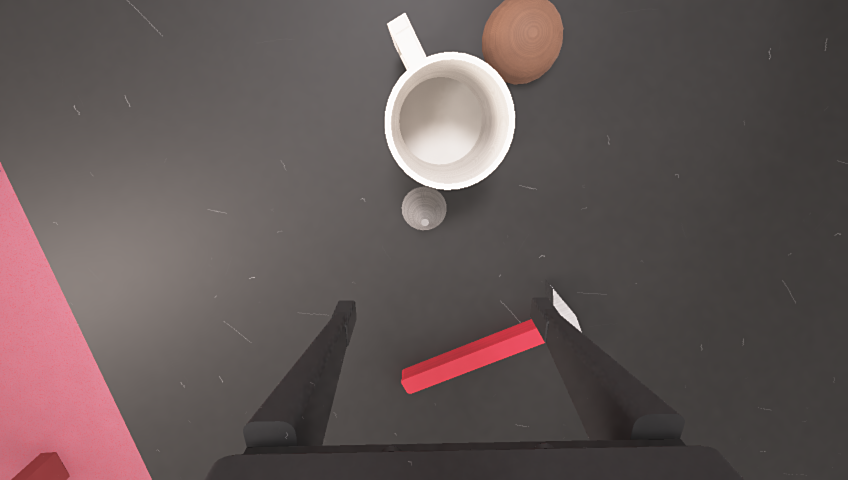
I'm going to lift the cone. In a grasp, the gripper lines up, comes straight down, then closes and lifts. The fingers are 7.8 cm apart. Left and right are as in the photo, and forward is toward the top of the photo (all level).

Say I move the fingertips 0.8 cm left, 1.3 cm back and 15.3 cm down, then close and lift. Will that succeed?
No.
